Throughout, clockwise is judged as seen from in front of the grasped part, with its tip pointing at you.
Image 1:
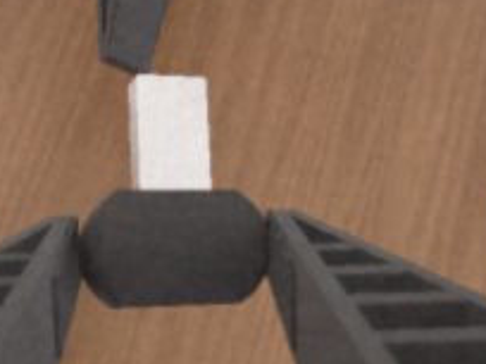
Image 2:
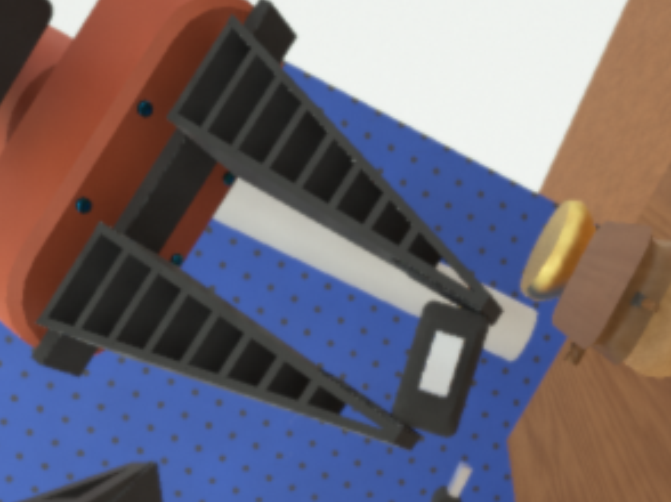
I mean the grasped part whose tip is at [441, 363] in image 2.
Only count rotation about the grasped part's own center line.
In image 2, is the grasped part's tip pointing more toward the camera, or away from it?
toward

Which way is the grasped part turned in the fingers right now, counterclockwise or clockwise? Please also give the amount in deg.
counterclockwise, 16°
